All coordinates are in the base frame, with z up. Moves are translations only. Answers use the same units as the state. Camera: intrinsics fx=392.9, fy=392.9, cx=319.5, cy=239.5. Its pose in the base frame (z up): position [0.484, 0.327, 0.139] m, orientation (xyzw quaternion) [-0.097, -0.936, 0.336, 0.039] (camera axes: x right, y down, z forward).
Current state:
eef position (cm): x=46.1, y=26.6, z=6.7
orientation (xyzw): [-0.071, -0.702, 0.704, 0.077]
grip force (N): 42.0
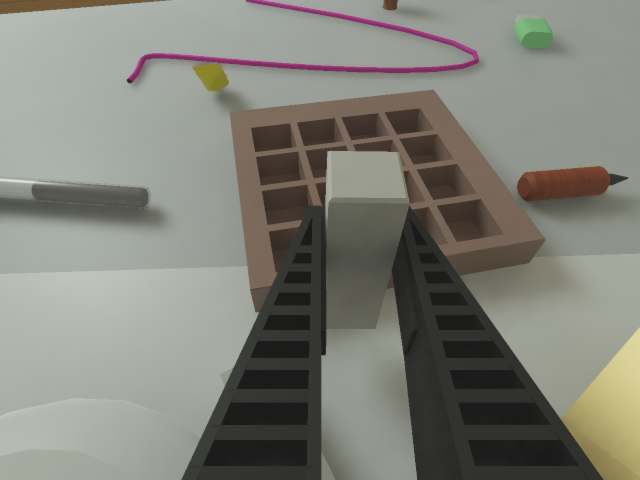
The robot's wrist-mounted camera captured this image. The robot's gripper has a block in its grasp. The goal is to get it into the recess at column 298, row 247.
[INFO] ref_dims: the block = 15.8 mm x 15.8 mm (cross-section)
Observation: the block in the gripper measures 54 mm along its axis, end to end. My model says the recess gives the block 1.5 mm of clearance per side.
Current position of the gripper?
x=46.1, y=26.6, z=6.7
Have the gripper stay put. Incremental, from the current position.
x=0.0, y=0.0, z=0.0
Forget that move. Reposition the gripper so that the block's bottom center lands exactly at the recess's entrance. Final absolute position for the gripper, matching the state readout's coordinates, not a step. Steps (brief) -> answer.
Now at x=46.1, y=26.6, z=6.7
Move by x=1.1, y=-2.9, z=-0.3
x: 46.1 + 1.1 = 47.2
y: 26.6 - 2.9 = 23.7
z: 6.7 - 0.3 = 6.4
Answer: x=47.2, y=23.7, z=6.4
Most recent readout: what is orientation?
[-0.071, -0.702, 0.704, 0.077]
